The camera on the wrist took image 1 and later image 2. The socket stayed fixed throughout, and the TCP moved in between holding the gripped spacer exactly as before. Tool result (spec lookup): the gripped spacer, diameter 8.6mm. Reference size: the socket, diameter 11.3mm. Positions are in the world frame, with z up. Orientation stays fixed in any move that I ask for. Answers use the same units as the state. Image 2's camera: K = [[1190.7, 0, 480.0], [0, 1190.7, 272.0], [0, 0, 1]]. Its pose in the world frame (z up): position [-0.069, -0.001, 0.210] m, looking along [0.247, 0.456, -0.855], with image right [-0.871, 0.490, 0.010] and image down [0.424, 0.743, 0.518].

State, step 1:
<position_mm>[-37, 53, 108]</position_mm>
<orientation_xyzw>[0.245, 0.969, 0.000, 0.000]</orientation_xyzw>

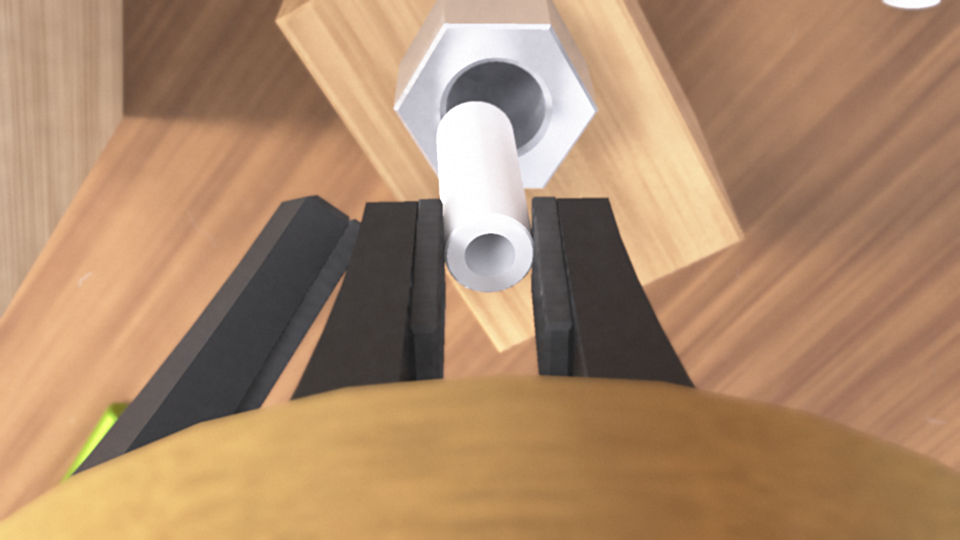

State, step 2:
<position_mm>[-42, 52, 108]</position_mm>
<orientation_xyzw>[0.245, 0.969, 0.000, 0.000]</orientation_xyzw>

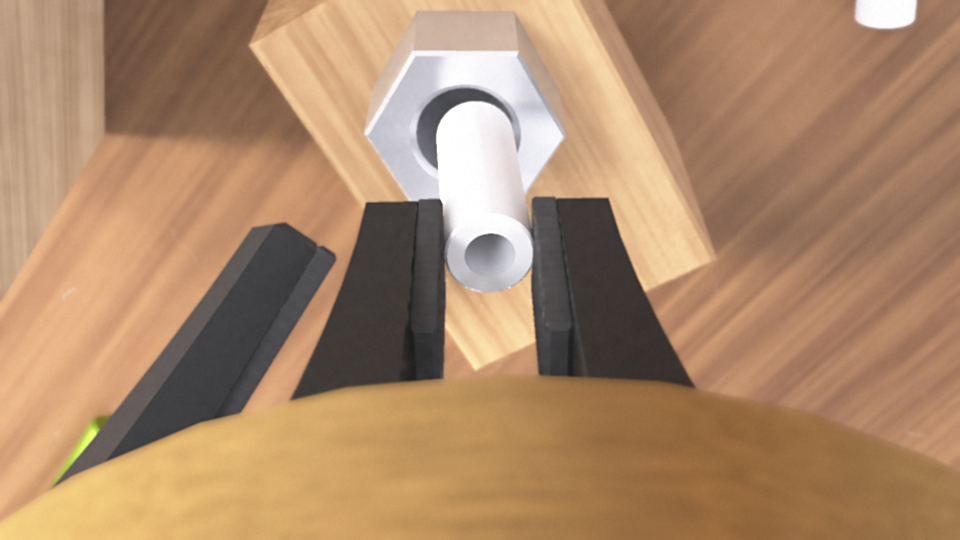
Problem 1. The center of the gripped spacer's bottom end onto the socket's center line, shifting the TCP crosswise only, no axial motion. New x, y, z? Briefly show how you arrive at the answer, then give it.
Now at [-42, 52, 108]
Move by [1, -1, 0]
x: -42 + 1 = -41
y: 52 - 1 = 51
z: 108 + 0 = 108
So: [-41, 51, 108]

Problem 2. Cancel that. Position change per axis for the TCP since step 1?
[-5, -1, 0]

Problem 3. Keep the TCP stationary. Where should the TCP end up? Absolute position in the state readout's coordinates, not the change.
[-42, 52, 108]
